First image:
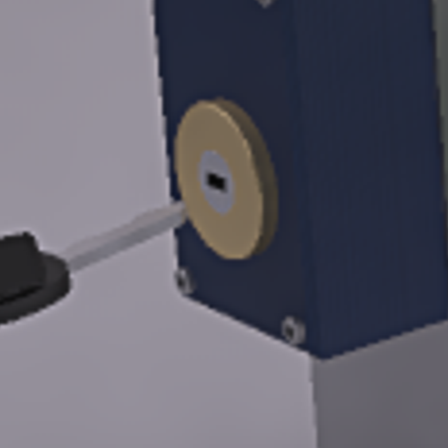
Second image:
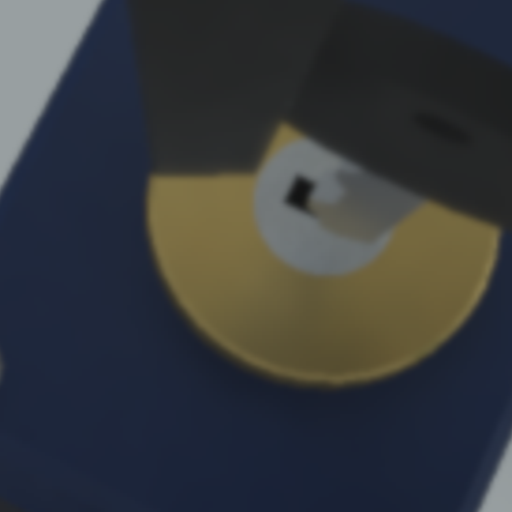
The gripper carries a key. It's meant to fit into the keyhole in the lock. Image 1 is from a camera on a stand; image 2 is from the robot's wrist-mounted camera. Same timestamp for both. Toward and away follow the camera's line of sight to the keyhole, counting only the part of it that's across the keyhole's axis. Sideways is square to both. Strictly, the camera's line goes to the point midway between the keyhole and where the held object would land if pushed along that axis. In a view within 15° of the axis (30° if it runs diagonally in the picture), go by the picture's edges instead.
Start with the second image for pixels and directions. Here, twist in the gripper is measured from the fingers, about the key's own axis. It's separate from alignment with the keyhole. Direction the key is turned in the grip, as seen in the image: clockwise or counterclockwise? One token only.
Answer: clockwise
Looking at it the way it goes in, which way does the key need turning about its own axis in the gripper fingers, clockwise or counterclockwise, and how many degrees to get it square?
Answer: 28° counterclockwise
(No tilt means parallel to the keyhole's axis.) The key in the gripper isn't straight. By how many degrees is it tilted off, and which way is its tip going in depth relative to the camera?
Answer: 7°, tip away from the camera
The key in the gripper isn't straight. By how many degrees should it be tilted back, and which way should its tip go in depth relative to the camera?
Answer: 7°, tip toward the camera
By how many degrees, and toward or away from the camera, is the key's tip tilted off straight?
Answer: 7 degrees, away from the camera.
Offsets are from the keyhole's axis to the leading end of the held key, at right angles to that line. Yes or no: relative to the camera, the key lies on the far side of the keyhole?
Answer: No
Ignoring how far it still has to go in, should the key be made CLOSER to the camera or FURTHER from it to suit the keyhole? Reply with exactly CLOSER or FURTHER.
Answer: FURTHER
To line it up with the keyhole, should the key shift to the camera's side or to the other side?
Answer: the other side
